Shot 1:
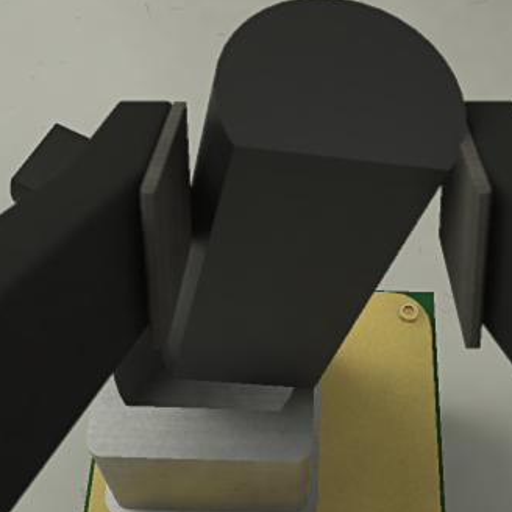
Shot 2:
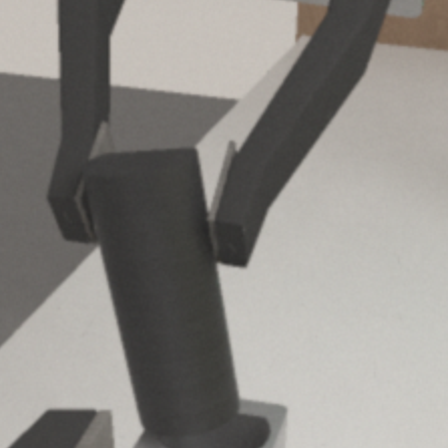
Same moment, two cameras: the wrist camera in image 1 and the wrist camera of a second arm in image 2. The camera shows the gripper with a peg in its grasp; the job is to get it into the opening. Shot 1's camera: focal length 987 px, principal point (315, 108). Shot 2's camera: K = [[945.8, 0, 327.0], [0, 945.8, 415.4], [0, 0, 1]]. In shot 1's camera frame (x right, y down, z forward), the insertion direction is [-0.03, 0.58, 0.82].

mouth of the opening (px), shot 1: (207, 349)
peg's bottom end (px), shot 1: (245, 336)
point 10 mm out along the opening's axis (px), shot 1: (204, 327)
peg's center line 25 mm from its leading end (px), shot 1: (270, 275)
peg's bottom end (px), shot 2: (190, 410)
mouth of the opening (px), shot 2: (213, 428)
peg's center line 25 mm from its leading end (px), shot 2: (174, 332)
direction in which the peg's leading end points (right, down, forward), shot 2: [0.10, 0.86, 0.49]
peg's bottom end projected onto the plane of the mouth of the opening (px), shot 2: (190, 426)
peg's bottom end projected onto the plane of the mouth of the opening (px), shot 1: (246, 348)
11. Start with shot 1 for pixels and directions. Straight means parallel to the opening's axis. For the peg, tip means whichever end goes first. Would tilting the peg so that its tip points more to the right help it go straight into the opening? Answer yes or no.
yes
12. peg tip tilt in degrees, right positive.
-10
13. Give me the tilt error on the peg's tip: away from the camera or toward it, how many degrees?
Away from the camera, 2°
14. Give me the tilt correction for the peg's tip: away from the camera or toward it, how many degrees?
Toward the camera, 2°
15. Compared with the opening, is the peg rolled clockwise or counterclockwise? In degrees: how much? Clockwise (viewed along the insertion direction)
1° counterclockwise
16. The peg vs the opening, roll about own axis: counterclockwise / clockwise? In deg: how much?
1° counterclockwise
